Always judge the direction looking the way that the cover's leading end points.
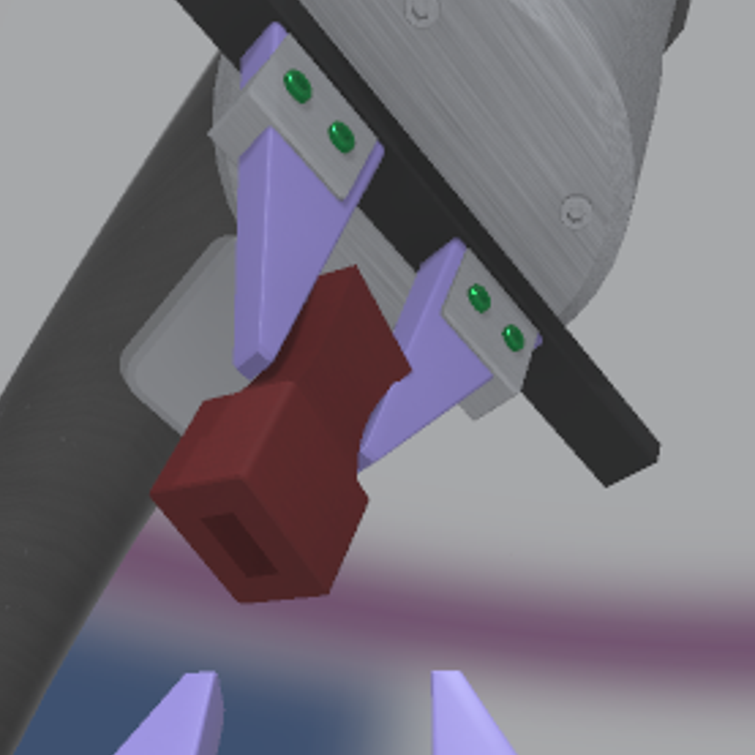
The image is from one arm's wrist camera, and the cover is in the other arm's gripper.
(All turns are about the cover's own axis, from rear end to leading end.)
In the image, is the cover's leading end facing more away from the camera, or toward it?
Toward
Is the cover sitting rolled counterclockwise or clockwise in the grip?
Counterclockwise
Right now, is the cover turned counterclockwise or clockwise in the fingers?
Counterclockwise
